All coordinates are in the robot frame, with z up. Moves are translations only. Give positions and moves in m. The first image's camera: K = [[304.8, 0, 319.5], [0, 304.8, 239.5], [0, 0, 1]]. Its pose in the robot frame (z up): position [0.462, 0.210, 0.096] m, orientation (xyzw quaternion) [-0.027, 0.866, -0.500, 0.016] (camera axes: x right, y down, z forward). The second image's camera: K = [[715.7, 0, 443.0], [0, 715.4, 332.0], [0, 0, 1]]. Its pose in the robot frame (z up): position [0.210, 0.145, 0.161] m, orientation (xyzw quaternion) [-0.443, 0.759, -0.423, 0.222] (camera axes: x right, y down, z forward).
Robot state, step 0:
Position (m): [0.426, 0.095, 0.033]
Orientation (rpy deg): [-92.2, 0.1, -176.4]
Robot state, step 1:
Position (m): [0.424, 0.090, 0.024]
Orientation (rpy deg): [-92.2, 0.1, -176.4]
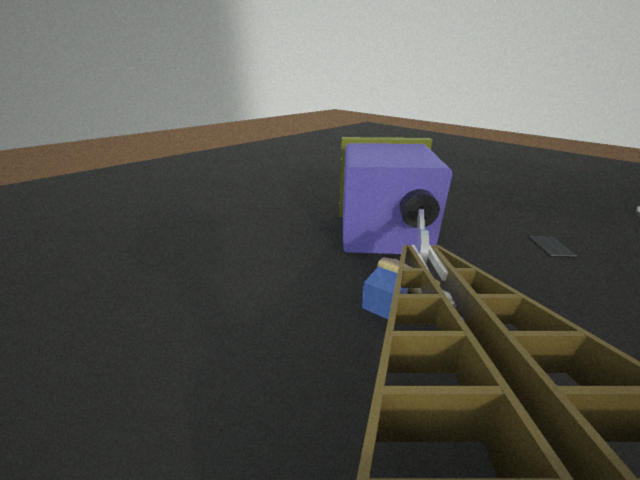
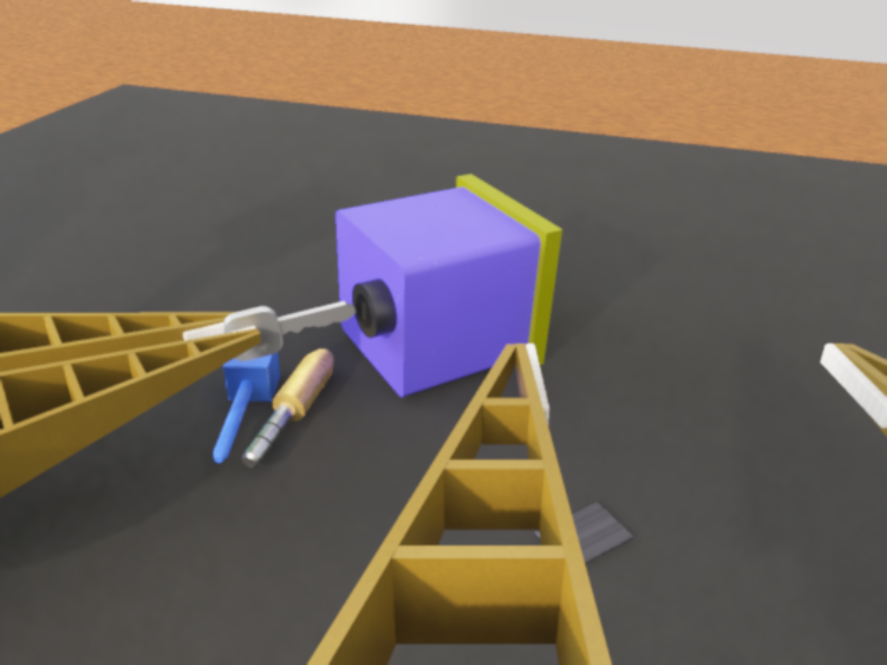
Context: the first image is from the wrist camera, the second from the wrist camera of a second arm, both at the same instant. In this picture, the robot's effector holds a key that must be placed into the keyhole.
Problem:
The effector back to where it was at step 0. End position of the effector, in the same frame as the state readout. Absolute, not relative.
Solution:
[0.426, 0.095, 0.033]
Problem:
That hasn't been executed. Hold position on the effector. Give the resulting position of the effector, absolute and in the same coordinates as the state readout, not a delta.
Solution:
[0.424, 0.090, 0.024]
